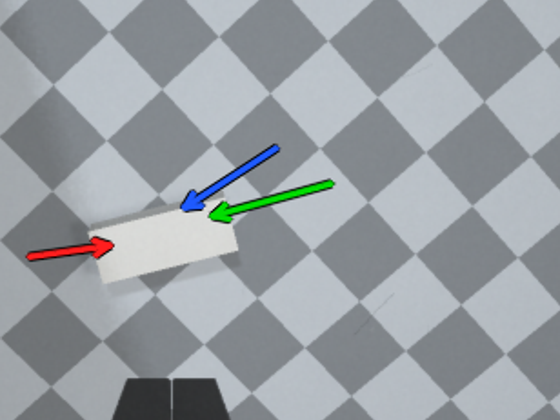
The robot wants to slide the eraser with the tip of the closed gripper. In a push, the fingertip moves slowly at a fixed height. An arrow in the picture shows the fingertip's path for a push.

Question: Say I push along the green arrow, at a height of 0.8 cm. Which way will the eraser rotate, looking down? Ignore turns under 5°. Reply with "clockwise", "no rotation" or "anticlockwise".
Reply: no rotation
